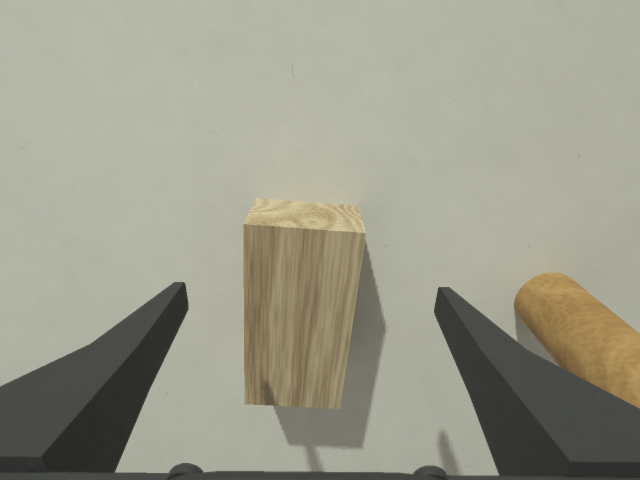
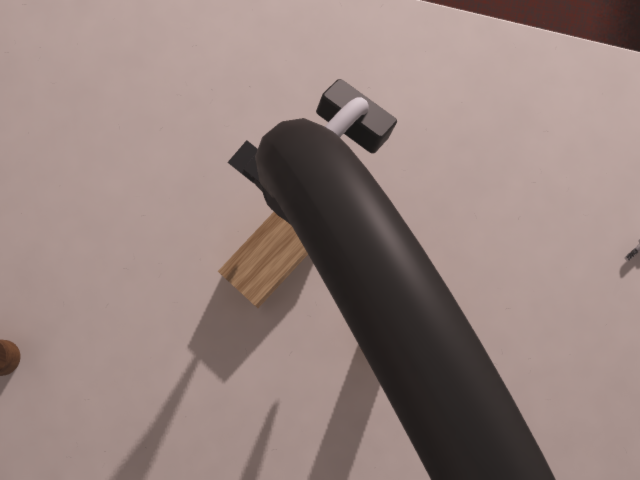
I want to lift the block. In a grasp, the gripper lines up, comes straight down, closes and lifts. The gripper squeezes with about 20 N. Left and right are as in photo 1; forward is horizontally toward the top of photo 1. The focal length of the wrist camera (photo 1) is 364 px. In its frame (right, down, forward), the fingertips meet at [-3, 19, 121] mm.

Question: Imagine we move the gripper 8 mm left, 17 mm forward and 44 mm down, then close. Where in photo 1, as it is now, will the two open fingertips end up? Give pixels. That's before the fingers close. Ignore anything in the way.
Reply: [196, 204] and [392, 208]

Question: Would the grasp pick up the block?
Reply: No

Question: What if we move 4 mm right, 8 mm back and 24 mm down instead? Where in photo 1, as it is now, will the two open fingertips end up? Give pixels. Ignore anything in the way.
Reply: [218, 279] and [425, 283]

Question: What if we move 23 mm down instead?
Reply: [206, 261] and [418, 265]
